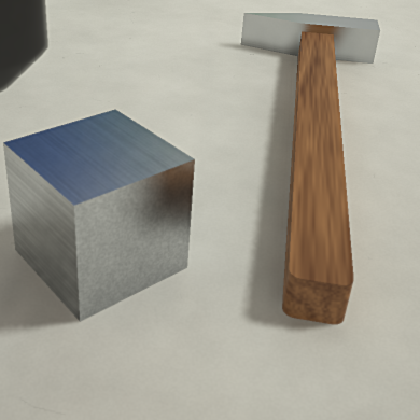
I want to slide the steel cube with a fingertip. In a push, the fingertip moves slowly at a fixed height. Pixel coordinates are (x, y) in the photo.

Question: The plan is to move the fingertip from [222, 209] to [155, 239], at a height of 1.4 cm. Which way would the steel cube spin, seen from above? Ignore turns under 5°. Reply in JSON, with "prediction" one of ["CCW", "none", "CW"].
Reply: {"prediction": "CW"}
